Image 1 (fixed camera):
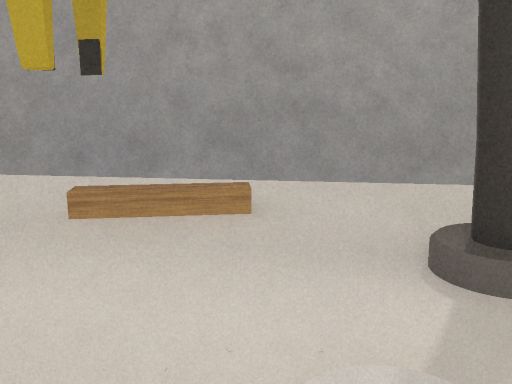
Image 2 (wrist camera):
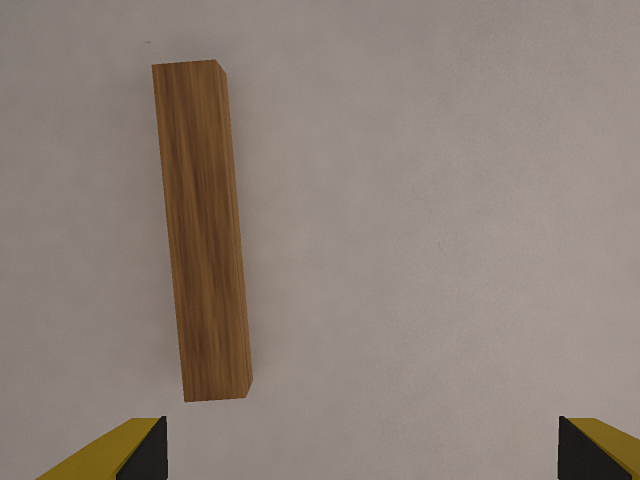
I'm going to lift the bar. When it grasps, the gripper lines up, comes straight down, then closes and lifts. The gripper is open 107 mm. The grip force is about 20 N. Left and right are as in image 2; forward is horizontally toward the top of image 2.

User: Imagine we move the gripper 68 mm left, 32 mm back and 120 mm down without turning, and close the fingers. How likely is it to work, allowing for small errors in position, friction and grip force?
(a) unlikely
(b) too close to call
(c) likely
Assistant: c

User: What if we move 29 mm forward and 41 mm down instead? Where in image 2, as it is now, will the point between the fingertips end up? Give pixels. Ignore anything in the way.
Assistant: [353, 310]

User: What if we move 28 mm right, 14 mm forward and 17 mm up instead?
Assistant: [487, 425]

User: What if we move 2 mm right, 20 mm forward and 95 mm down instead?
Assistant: [351, 305]

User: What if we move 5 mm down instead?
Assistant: [360, 438]

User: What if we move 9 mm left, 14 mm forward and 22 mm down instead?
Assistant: [327, 368]

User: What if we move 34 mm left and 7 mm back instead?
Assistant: [239, 470]

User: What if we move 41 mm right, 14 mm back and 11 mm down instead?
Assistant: [495, 475]

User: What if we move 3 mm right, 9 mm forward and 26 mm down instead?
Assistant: [365, 381]
